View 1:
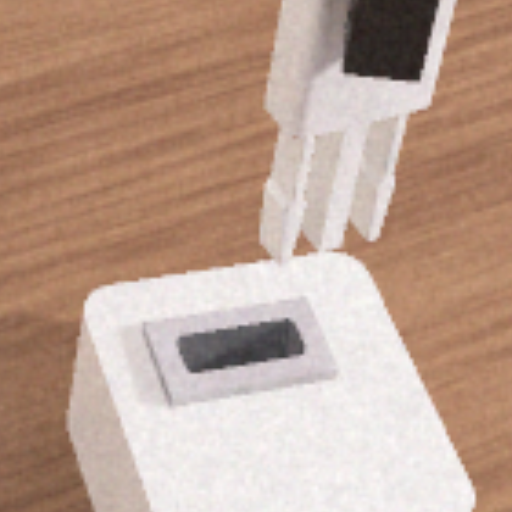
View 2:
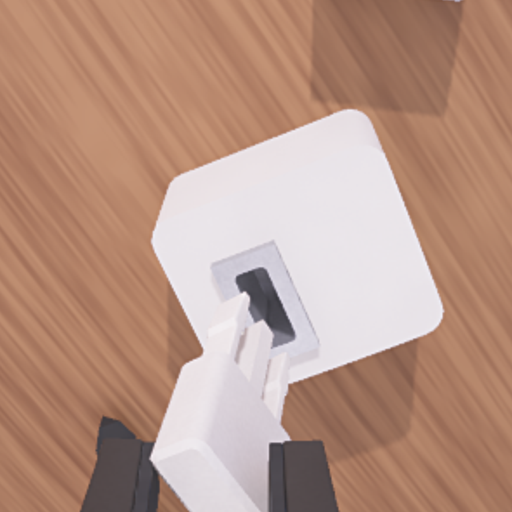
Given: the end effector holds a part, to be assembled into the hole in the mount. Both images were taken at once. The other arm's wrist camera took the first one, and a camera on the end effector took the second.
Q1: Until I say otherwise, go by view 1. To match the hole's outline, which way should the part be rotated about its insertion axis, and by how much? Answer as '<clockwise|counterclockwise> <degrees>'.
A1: clockwise 9

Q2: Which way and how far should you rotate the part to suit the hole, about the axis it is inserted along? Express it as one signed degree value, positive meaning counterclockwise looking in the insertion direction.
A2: -9°

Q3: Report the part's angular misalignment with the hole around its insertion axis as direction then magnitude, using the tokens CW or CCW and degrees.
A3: CCW 9

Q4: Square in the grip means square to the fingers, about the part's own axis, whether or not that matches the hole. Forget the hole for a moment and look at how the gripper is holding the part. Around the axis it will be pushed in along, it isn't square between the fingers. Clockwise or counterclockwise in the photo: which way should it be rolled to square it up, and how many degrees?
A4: clockwise, 32 degrees

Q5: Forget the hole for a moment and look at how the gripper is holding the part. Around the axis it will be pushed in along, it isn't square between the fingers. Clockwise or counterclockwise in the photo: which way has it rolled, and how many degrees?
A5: counterclockwise, 32 degrees

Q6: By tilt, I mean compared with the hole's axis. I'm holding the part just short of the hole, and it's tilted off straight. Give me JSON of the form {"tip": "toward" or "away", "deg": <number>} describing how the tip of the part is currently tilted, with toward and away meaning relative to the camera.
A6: {"tip": "toward", "deg": 5}

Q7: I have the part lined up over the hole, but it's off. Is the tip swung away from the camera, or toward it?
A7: Toward the camera.

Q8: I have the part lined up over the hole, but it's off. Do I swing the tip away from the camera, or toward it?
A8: Away from the camera.

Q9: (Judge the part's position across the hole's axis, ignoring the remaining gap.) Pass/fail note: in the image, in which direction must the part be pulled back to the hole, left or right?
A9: Left

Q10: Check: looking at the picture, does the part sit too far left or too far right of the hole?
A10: Too far right

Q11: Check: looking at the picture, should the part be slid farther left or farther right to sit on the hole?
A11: Farther left

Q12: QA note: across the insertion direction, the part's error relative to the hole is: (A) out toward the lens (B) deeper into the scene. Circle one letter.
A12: B

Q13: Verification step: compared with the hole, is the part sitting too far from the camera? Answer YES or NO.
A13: YES

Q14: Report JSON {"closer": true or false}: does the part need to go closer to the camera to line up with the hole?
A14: {"closer": true}

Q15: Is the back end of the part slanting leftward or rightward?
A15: It slants leftward.

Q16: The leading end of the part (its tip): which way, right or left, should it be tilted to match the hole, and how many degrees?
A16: Left, 3°
